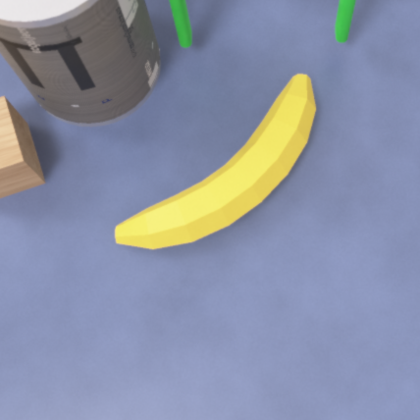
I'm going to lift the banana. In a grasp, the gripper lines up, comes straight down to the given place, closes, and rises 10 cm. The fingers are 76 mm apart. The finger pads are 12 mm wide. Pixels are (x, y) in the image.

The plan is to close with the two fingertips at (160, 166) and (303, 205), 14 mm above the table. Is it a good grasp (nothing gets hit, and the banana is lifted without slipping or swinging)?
No
